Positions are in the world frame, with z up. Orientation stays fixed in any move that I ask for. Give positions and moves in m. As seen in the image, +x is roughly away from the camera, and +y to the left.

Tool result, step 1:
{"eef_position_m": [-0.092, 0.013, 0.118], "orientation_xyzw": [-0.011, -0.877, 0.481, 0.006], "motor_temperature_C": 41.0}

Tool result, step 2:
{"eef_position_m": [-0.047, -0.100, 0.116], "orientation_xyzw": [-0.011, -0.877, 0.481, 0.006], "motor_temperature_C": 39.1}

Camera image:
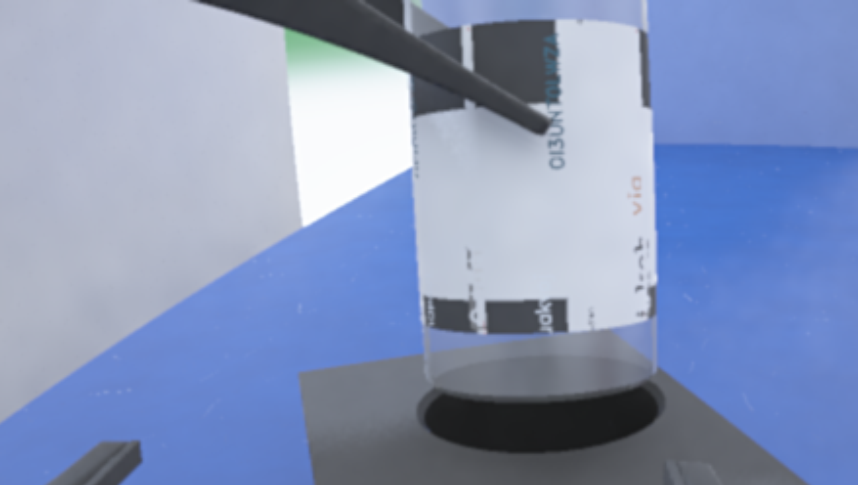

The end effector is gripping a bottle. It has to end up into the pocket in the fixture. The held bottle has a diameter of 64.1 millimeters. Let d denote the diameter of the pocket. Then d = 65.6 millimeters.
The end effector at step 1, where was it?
[-0.092, 0.013, 0.118]

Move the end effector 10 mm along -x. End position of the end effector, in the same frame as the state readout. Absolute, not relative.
[-0.057, -0.100, 0.116]
